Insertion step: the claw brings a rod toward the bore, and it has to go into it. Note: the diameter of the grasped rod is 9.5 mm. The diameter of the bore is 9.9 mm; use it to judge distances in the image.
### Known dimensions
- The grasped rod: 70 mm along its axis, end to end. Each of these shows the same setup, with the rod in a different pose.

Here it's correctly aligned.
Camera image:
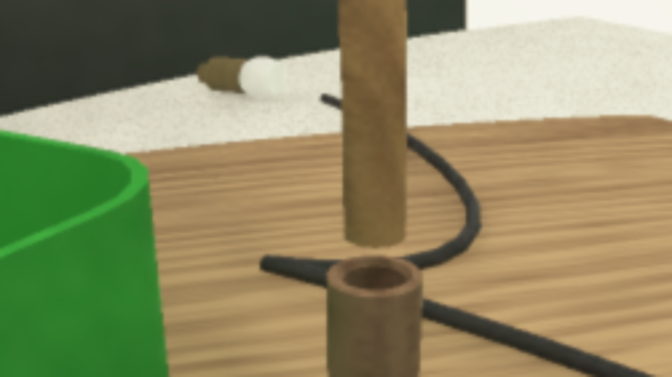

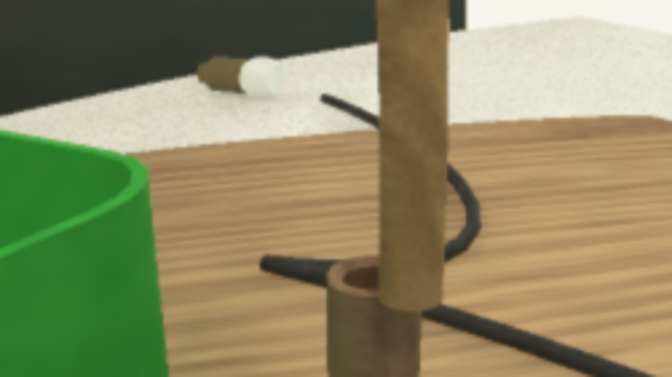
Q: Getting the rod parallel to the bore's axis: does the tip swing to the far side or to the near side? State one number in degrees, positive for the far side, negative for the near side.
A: 0
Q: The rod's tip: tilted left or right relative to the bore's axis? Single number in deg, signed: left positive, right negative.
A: 0
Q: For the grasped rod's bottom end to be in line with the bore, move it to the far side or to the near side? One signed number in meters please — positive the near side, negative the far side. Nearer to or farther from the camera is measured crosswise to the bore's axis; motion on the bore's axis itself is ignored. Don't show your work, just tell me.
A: -0.0084
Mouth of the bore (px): (374, 273)

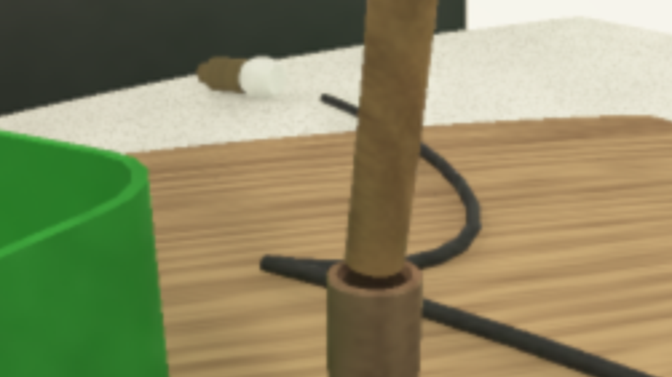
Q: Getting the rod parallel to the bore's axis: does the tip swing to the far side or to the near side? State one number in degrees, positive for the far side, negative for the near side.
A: -7
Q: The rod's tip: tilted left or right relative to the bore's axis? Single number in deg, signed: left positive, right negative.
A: 6
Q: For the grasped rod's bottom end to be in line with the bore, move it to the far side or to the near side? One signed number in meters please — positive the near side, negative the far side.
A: 0.0019
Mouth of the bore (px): (374, 273)

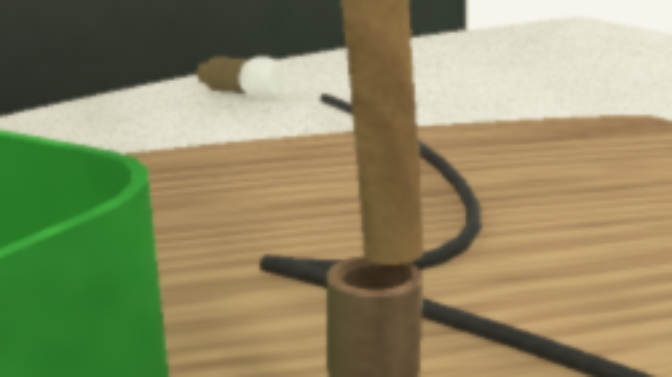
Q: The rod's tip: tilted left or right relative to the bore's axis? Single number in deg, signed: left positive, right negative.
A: -4
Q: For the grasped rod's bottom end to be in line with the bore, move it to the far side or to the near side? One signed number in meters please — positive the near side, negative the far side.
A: 0.0034
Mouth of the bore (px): (374, 273)

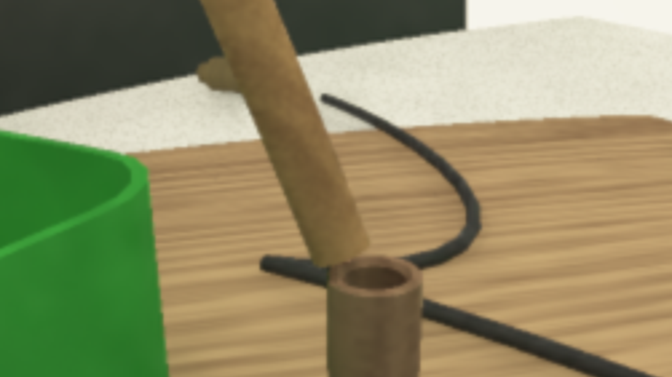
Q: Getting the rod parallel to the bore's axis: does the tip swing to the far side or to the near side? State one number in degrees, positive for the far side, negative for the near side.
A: 2
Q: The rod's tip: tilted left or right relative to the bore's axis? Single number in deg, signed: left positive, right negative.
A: -20
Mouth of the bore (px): (374, 273)

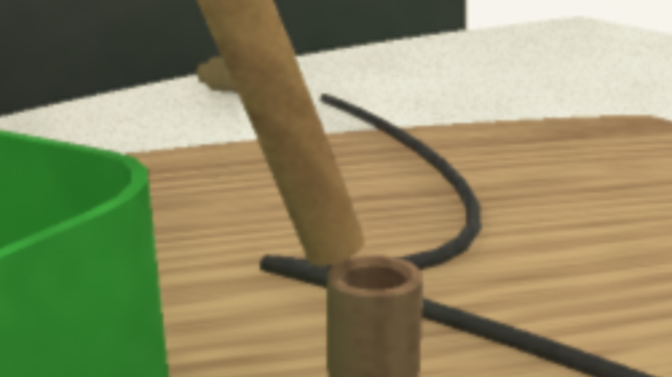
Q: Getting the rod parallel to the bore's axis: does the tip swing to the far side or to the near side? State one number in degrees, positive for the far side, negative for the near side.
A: -6
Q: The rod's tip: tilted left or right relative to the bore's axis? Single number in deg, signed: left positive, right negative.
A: -18
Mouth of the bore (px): (374, 273)

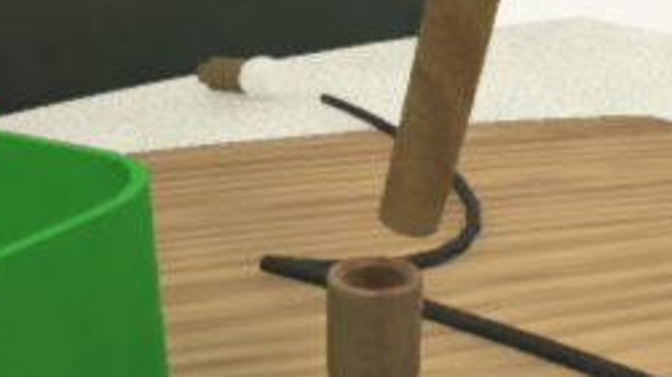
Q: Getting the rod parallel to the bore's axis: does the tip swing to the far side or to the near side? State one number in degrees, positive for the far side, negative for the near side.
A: -13
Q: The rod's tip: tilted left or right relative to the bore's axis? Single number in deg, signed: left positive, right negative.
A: 11
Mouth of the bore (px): (374, 273)

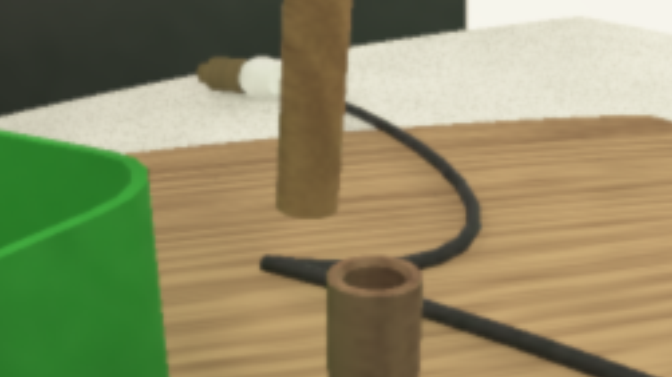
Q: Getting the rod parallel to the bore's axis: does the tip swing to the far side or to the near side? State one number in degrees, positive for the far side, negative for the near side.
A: -3
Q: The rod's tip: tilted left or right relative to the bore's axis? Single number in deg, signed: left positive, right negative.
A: 5
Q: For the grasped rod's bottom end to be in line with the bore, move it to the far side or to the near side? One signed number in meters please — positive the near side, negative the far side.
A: 0.0010
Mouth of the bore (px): (374, 273)
